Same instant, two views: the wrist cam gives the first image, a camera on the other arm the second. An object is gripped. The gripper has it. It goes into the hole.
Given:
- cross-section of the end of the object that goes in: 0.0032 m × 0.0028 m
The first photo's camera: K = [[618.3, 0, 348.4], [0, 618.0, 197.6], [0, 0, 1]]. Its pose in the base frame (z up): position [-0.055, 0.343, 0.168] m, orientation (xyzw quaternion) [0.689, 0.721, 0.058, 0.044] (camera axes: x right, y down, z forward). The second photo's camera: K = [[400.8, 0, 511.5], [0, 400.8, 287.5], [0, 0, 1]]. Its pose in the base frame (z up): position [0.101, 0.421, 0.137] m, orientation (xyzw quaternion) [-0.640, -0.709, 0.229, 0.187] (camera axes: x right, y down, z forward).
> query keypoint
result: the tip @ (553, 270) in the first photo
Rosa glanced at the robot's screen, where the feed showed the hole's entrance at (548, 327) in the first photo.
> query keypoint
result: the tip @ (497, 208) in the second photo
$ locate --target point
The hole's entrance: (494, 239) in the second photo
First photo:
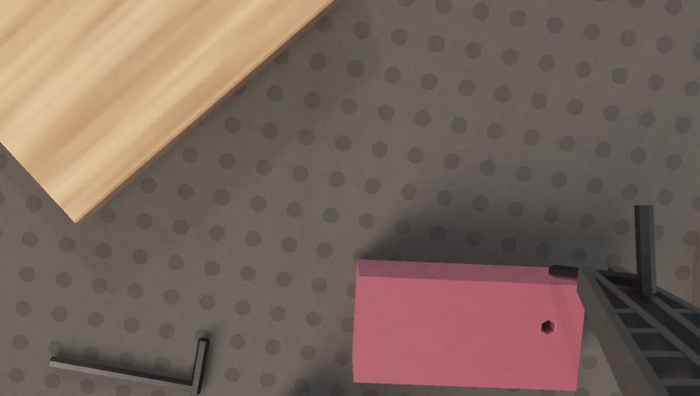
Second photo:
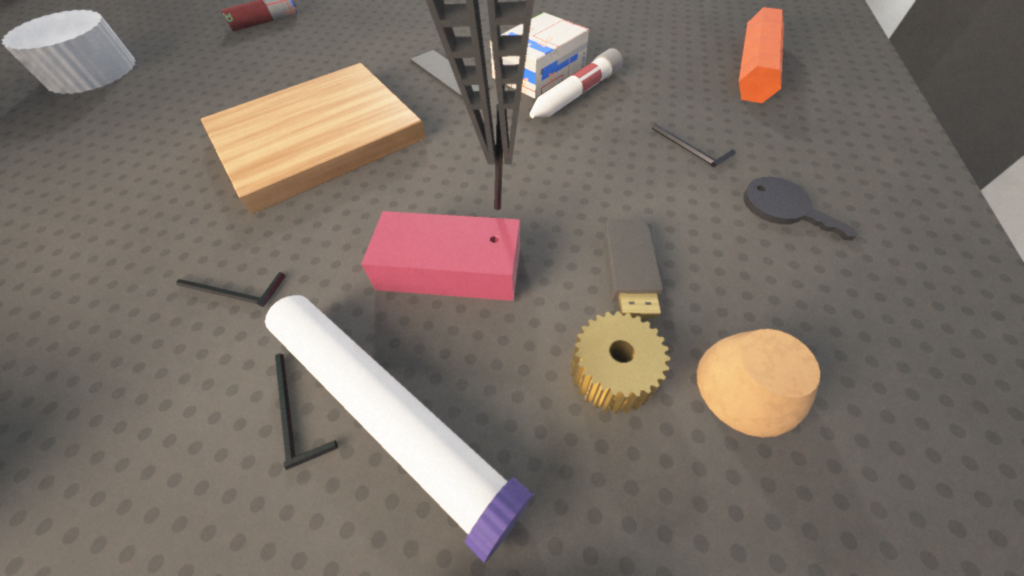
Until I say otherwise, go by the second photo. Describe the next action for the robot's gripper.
Tilt the object's rear end 6 degrees left and 11 degrees towards the camera, pivoting on its tip. Turn it 3 degrees clockwise, as seen from its rear end. Move the object 2.3 mm left and 15.1 mm towards the camera. Then slide it straight in.
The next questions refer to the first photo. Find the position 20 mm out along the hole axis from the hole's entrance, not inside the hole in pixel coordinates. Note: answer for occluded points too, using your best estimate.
(578, 358)
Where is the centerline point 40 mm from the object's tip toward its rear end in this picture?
(643, 283)
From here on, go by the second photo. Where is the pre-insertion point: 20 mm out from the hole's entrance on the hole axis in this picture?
(490, 201)
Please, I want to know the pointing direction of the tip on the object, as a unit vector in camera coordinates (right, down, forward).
[-0.05, 0.72, 0.70]
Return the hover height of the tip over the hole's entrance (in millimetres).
1.7 mm
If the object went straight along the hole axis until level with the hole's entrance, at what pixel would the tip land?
(497, 211)
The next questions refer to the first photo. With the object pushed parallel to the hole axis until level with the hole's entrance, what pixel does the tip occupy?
(551, 269)
